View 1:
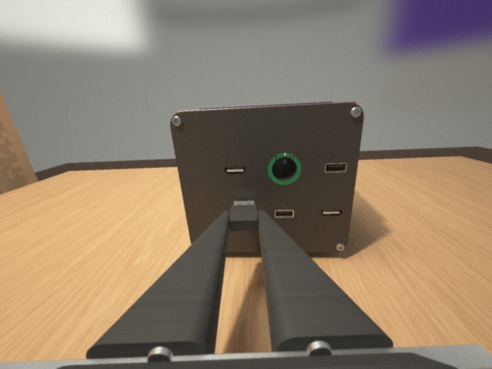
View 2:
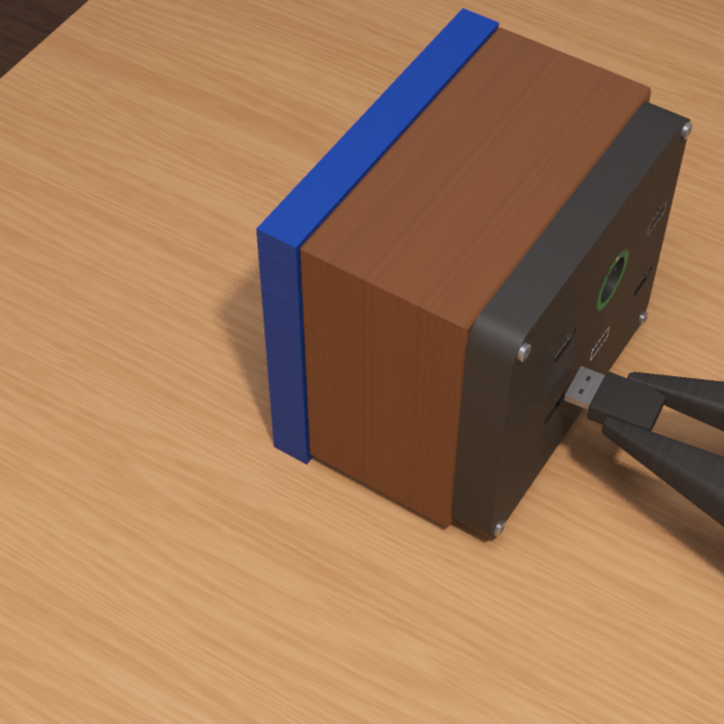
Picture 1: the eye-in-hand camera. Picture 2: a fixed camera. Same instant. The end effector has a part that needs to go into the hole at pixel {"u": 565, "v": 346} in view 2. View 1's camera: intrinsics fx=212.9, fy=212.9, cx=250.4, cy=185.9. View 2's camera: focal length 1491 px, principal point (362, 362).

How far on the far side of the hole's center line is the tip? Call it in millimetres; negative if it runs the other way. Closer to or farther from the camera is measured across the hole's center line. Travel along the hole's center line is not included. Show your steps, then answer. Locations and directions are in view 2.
View 2: tip at (571, 384), hole at (565, 346)
View 1: tip at (244, 203), hole at (234, 170)
Let g be the gap along the axis, d the offset away from view 2's camera, and s the offset downward in view 2
s ≈ 10.1 mm
In view 2 it looks 7.4 mm out along the axis: 0.98 g + 0.22 d = 7.4
In view 1 it looks 15.9 mm across the axis (right is positive): 0.91 d - 0.41 s = 15.9
Solving: g = 2.6 mm, d = 22.0 mm
Answer: 22.0

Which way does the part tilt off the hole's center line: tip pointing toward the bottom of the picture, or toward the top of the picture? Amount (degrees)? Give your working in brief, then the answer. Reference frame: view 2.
Tip at (571, 384)
20 mm back along its center line: (628, 406)
If it were straight, that would be at (626, 410)
The difference has a component of 4.5 px toward the top of the picture
At about 3.06 px/mm, that's 4.5 / 3.06 = 1.5 mm
Its back end leans asin(1.5 / 20) = 4° that way, so its tip points toward the bottom of the picture
Answer: Down, 4°

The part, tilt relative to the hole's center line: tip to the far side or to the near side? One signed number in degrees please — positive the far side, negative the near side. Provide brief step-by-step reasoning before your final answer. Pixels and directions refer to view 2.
Tip at (571, 384)
20 mm back along its center line: (628, 406)
If it were straight, that would be at (626, 410)
The difference has a component of 0.6 px to the far side
At about 0.52 px/mm, that's 0.6 / 0.52 = 1.2 mm
Its back end leans asin(1.2 / 20) = 3° that way, so its tip points to the near side
Answer: -3

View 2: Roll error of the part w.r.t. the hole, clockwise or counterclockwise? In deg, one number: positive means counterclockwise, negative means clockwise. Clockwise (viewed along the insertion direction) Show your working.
Across its tip, its midline runs from (563, 399) to (579, 370)
Matched to the hole, that would run from (563, 399) to (579, 369)
So it's rolled about 2° clockwise
Answer: -2
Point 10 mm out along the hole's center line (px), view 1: (232, 175)
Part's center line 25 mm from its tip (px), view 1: (243, 221)
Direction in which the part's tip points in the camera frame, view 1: [-0.03, -0.35, 0.94]
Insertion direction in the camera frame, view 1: [0.07, -0.35, 0.93]
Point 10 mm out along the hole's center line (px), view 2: (593, 360)
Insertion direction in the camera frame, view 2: [-0.84, -0.43, 0.33]
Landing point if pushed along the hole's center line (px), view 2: (564, 381)
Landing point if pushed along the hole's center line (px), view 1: (244, 202)

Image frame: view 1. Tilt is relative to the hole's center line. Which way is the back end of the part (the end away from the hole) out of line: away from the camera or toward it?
Toward it

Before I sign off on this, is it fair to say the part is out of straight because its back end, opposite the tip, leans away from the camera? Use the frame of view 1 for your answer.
No
